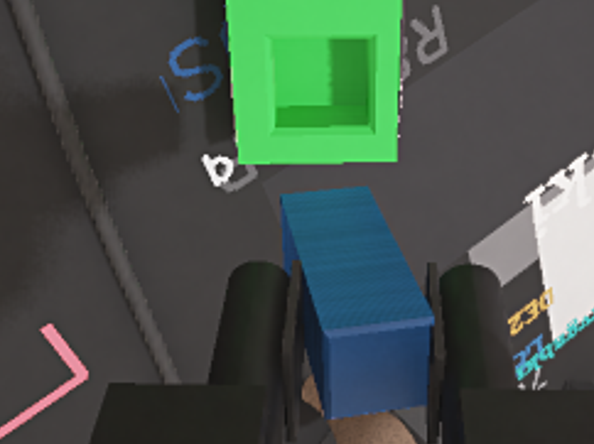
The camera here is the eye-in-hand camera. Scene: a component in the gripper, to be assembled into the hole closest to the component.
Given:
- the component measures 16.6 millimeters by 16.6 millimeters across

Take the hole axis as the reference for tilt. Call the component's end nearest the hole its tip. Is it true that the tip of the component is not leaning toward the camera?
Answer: Yes
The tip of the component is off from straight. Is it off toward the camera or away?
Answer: away
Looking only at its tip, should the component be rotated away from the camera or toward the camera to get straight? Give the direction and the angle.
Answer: Toward the camera, 5.1°
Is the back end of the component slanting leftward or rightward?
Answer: It slants rightward.
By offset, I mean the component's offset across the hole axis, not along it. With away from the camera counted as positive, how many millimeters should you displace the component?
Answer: -9 mm
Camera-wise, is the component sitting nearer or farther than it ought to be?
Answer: farther
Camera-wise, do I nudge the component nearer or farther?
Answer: nearer
